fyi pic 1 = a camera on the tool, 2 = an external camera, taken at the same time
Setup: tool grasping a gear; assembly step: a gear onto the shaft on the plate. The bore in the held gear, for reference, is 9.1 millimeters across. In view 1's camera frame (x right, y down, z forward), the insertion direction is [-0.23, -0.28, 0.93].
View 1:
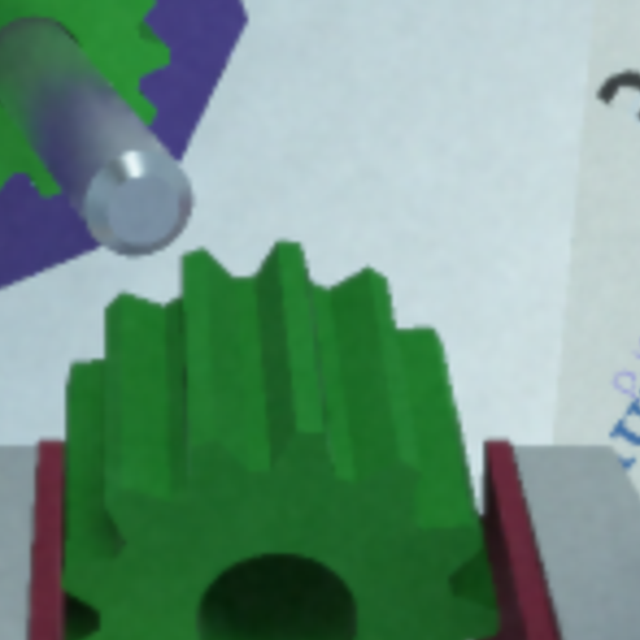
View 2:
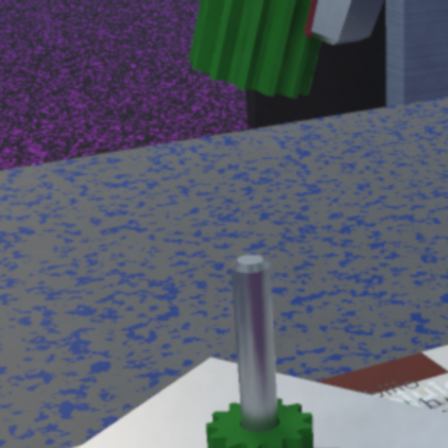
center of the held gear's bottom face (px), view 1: (259, 414)
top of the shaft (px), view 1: (143, 210)
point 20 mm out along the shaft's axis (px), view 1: (212, 298)
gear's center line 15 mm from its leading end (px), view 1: (270, 540)
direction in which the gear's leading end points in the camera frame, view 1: [0.00, -0.40, 0.91]
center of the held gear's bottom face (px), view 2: (249, 76)
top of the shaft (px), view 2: (250, 259)
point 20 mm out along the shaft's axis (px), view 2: (244, 172)
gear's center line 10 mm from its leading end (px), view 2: (260, 28)
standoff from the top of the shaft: 4.08 cm
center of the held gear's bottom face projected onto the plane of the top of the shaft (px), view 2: (260, 261)
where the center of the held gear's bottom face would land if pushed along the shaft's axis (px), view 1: (112, 214)

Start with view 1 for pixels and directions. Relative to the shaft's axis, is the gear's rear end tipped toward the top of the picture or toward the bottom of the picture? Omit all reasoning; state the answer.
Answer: down

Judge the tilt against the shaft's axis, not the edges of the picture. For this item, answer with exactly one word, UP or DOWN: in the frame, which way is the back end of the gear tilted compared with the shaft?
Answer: DOWN
